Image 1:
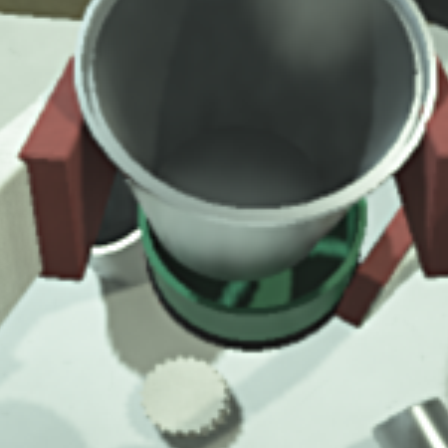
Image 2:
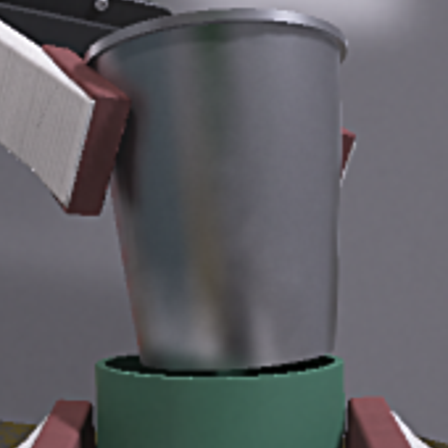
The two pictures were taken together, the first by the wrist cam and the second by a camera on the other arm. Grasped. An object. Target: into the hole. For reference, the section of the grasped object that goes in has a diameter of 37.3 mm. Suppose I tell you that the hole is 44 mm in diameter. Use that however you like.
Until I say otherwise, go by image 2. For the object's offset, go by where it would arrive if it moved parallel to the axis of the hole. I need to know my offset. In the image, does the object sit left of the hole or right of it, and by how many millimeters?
Right of it, 4 mm
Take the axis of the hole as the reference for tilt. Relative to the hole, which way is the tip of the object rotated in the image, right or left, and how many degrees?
Right, 4 degrees
